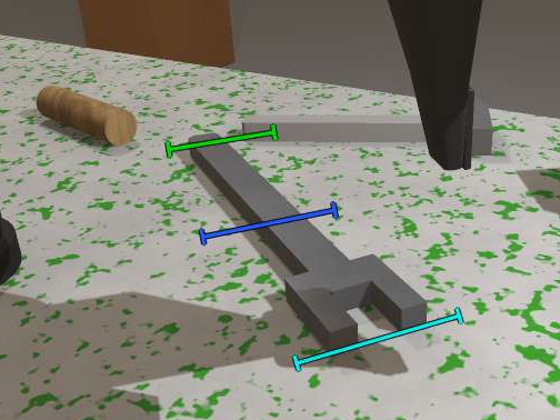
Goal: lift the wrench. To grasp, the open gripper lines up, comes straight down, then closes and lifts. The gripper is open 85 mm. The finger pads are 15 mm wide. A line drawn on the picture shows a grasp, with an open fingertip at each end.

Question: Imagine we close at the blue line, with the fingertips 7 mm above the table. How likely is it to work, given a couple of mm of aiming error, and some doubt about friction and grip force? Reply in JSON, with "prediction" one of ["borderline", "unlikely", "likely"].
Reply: {"prediction": "likely"}
